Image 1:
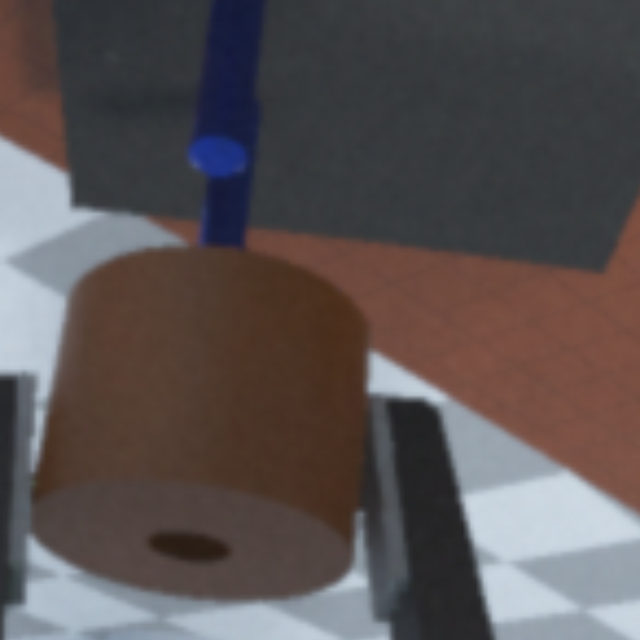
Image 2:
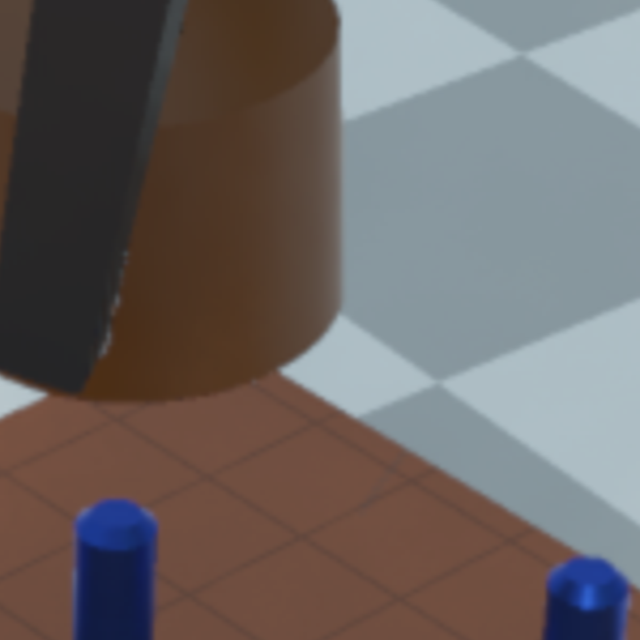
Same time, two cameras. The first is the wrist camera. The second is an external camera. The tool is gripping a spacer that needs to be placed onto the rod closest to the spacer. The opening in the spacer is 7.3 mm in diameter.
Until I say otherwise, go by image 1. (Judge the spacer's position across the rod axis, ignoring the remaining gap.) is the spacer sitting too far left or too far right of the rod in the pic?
too far right
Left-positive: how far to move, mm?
2 mm
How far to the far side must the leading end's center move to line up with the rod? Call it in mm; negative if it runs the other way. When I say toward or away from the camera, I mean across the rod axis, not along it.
2
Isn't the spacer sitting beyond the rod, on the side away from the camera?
No
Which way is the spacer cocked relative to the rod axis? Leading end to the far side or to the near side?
Near side
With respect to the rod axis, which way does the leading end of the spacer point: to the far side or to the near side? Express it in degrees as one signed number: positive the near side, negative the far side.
3.5
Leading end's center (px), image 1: (218, 327)
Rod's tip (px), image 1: (216, 164)
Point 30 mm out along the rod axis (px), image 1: (179, 426)
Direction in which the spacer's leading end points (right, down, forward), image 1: [0.16, -0.90, 0.40]
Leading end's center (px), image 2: (140, 295)
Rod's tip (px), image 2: (116, 513)
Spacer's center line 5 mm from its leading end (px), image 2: (138, 234)
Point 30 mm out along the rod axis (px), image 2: (128, 155)
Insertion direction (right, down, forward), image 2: [-0.07, 0.84, 0.53]
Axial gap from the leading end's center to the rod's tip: 20 mm
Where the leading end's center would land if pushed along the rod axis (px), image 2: (132, 534)
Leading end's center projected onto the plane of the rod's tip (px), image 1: (240, 157)
